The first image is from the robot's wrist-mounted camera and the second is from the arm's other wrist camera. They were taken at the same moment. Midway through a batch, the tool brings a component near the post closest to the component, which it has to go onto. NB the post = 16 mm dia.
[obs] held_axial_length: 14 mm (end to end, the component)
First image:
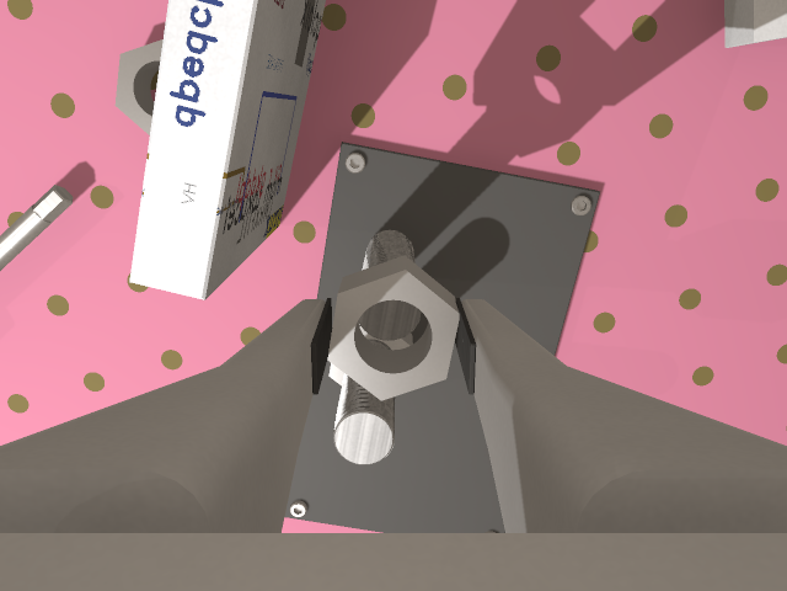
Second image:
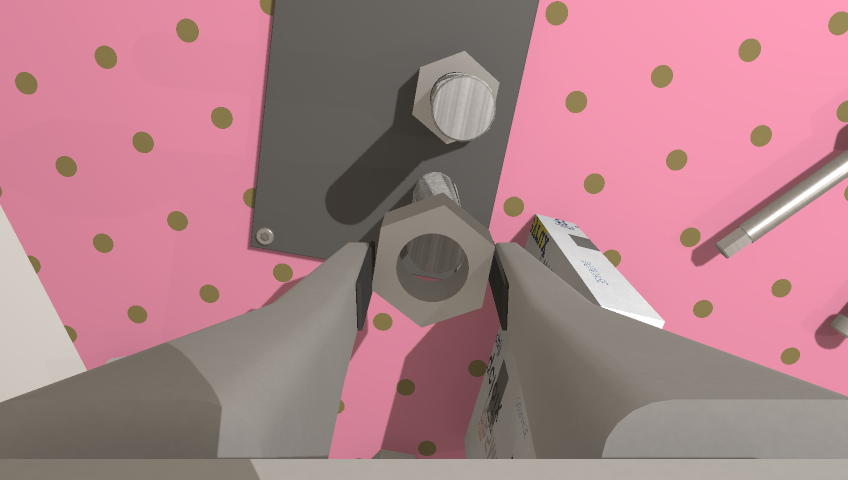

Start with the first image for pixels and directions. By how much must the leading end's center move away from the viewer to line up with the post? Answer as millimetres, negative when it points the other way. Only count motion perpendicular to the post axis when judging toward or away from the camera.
-0.1
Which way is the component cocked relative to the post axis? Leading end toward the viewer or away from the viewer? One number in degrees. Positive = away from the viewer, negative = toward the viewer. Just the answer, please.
0.0
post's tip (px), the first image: [388, 310]
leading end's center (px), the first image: [393, 316]
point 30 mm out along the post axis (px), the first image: [387, 359]
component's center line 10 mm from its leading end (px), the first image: [393, 331]
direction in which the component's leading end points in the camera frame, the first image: [0.00, -0.28, 0.96]
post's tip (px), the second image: [436, 245]
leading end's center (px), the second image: [432, 250]
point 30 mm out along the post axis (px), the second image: [438, 289]
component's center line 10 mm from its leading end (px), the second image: [432, 263]
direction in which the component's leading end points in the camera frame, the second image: [0.00, -0.28, 0.96]
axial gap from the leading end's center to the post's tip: 4.0 mm
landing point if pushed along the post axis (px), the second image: [432, 245]
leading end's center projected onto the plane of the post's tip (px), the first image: [393, 311]
